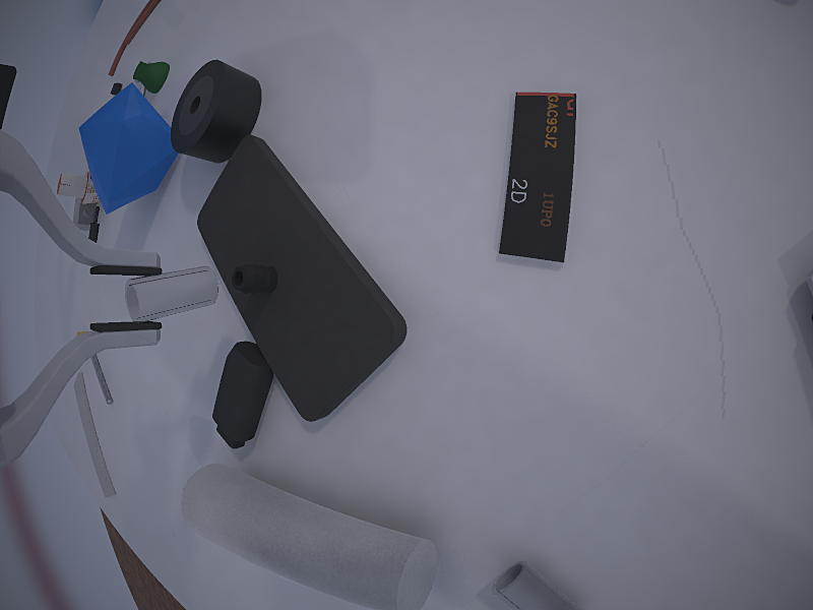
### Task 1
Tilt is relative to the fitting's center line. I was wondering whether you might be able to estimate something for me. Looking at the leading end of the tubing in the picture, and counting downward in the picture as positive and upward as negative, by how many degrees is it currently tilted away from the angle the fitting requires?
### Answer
-11°

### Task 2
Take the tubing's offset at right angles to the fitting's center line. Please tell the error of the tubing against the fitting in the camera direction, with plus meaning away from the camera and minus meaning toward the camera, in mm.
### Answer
+11.9 mm

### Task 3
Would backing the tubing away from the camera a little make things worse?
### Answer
Yes

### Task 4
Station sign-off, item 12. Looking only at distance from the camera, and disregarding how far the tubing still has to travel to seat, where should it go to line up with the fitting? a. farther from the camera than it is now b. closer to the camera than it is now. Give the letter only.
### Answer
b

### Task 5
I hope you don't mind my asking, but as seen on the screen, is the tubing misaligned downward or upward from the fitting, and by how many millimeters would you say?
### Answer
Downward, 2.5 mm
